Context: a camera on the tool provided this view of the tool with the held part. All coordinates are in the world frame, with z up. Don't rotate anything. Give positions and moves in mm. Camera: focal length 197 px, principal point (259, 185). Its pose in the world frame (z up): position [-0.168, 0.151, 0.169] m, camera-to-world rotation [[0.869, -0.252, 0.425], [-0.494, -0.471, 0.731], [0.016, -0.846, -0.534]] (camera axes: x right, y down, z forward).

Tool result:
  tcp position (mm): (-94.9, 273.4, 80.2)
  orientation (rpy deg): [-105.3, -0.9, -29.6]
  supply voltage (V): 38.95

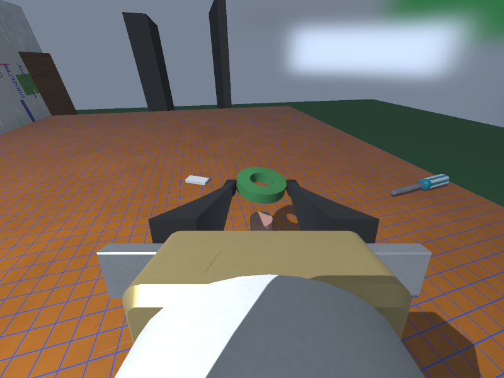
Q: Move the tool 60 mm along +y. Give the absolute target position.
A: (-94.9, 333.4, 80.2)
